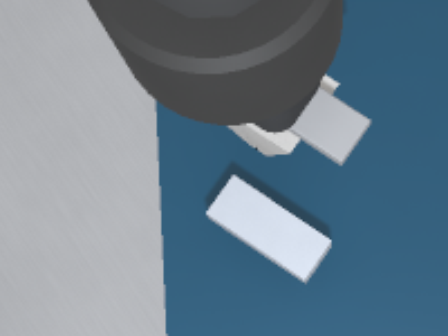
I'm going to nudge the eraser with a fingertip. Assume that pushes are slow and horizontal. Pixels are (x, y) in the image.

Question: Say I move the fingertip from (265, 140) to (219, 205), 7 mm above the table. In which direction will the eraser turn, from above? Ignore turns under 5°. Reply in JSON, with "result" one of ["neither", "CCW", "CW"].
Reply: {"result": "CCW"}

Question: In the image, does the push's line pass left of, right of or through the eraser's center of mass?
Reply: Left of it

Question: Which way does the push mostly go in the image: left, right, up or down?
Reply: down
